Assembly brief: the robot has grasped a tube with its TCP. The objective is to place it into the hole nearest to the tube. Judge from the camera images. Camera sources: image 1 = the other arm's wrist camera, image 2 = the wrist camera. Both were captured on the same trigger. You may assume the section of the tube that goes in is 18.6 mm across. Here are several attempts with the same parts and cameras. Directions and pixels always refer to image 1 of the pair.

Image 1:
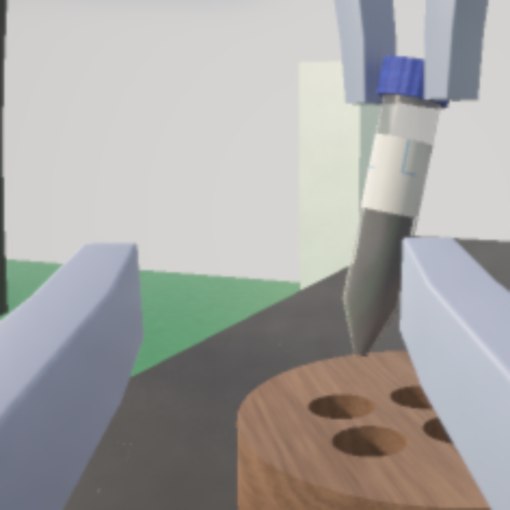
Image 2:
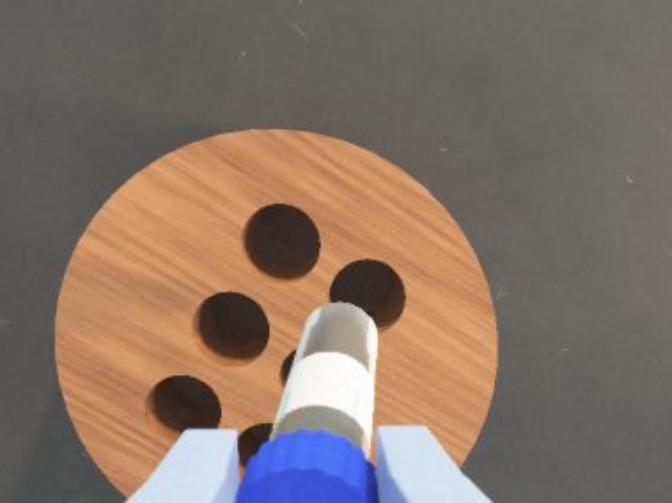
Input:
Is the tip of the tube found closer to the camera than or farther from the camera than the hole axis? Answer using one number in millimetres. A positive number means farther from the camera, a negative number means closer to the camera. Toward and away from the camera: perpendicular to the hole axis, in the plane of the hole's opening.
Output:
-3.5
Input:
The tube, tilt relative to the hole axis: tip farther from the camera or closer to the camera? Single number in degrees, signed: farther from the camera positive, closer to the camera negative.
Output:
-5
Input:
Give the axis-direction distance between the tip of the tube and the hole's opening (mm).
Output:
18.7

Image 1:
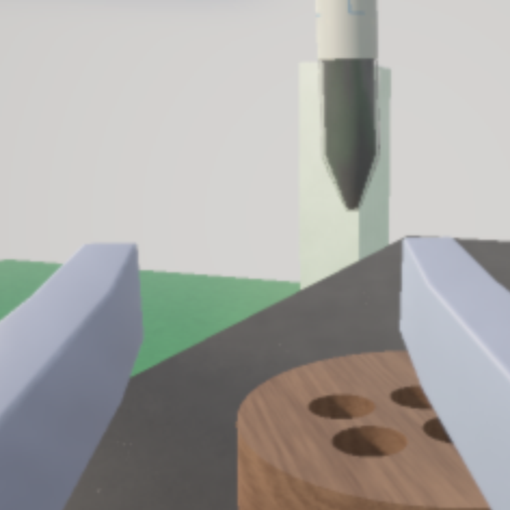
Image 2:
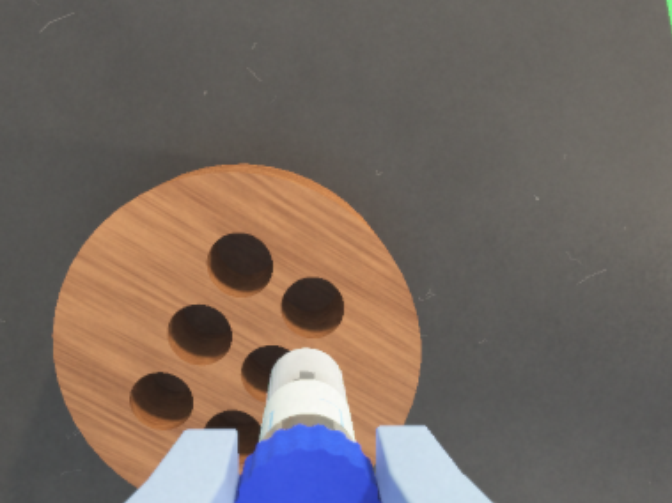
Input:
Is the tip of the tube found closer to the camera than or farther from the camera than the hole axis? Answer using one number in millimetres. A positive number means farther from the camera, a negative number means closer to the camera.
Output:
-1.5
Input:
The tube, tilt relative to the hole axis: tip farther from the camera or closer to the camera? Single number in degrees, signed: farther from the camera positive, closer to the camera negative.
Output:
+3
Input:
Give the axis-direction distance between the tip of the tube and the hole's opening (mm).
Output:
65.5
